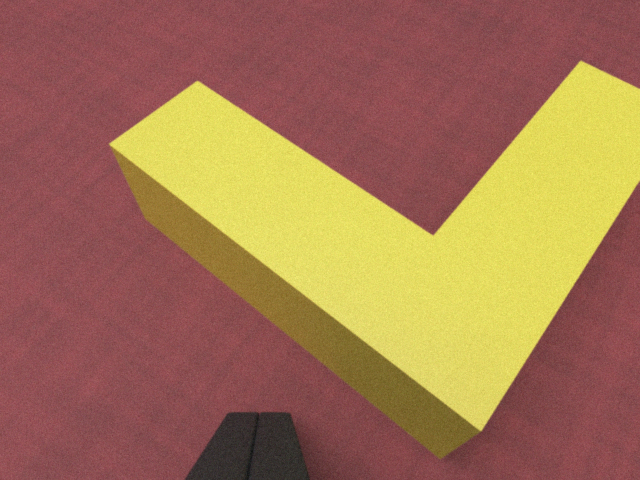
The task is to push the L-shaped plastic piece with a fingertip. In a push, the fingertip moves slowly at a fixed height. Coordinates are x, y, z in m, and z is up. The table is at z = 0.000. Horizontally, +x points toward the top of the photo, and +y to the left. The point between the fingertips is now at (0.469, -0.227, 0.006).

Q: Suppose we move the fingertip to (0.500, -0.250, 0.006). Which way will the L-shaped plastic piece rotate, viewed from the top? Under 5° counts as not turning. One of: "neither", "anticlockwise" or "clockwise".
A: neither

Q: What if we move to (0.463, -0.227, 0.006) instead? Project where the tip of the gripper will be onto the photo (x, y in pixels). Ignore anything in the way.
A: (257, 458)
